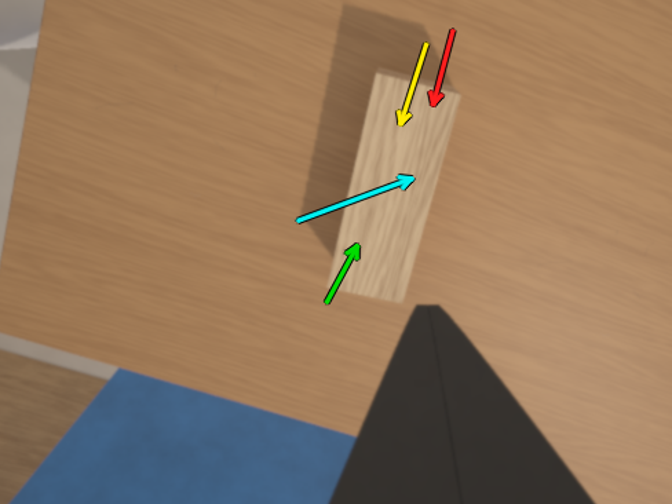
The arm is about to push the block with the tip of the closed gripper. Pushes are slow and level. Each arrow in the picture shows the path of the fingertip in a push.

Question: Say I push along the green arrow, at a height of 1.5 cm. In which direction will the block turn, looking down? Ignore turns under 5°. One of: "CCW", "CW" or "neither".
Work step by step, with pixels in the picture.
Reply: The push goes from (327, 301) to (357, 246).
In the picture, it goes mostly up.
The center of mass is at (390, 186).
The push's line passes through the center of mass.
Pushing up, through the center of mass, slides it with almost no turn.
Answer: neither
